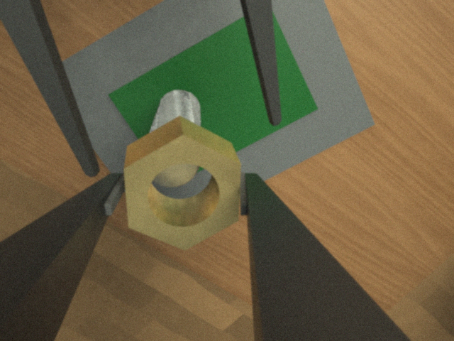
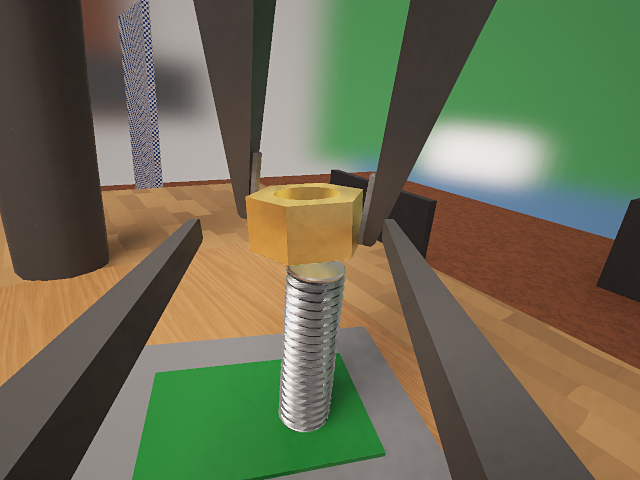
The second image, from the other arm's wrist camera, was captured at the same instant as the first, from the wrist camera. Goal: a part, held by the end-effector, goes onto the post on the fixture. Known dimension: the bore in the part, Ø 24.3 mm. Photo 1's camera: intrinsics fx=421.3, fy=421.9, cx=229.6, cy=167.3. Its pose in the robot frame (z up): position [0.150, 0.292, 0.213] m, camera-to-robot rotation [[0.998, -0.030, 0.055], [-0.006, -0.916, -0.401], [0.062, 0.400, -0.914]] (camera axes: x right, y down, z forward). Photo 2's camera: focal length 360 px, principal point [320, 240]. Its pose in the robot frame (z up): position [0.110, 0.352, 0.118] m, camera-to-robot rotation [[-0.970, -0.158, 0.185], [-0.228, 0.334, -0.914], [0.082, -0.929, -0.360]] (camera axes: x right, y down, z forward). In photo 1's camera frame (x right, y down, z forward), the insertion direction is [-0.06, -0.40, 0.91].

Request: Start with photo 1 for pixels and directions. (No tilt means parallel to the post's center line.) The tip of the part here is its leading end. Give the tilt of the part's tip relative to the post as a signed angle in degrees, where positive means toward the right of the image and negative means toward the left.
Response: -6°
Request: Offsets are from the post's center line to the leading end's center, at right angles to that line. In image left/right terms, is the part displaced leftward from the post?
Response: No
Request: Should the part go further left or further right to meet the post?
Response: left
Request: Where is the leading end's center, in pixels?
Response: [180, 171]
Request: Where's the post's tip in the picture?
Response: [170, 162]
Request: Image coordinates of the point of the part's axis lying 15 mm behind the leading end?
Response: [183, 189]
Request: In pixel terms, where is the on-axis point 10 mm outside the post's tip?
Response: [168, 172]
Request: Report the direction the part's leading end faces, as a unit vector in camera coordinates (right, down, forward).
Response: [-0.16, -0.41, 0.90]
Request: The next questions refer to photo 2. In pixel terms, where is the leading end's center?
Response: [307, 244]
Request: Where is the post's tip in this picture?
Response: [316, 265]
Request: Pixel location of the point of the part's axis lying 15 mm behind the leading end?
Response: [306, 207]
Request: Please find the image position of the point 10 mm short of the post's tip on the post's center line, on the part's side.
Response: [318, 242]
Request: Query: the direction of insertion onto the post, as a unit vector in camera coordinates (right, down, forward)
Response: [-0.08, 0.93, 0.36]
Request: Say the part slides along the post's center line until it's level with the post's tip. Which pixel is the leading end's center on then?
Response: [306, 263]
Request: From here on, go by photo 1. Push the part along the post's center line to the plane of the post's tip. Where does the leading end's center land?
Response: [181, 163]
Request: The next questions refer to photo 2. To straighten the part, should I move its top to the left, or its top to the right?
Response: Top to the right
